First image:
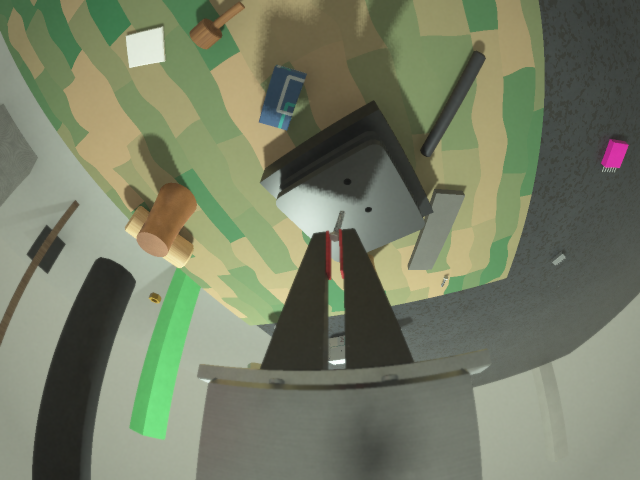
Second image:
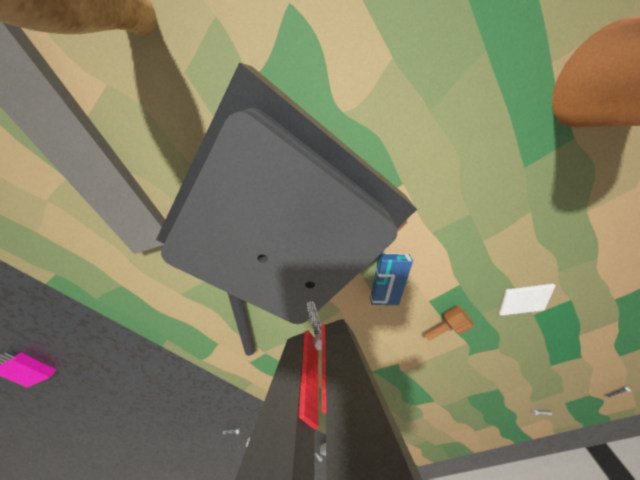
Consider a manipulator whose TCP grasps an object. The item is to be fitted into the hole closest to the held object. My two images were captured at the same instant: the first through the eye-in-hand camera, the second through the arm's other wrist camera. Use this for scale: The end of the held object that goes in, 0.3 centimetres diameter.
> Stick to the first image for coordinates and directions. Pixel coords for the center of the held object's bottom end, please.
(342, 212)
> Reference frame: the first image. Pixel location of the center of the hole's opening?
(347, 181)
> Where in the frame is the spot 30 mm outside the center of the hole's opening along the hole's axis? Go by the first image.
(350, 220)
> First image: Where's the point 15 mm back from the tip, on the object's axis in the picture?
(335, 234)
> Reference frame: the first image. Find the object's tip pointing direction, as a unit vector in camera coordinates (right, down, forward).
[0.27, -0.73, 0.63]
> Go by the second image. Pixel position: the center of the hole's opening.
(310, 284)
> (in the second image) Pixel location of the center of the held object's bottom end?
(310, 304)
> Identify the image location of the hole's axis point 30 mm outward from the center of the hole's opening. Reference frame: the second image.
(307, 347)
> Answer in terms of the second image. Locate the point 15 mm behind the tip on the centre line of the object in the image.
(320, 337)
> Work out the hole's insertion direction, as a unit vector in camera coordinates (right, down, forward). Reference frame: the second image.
[0.00, -0.53, 0.85]
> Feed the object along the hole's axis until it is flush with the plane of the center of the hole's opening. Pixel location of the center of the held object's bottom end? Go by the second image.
(311, 272)
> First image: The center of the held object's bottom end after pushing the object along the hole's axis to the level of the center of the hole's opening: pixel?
(341, 191)
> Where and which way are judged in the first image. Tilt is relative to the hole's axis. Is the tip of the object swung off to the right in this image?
Yes.
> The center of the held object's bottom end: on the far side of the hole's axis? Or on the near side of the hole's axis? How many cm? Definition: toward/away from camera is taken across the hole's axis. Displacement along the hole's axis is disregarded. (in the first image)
Far side, 0.60 cm
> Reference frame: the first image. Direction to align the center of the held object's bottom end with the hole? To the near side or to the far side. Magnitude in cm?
Near side, 0.60 cm
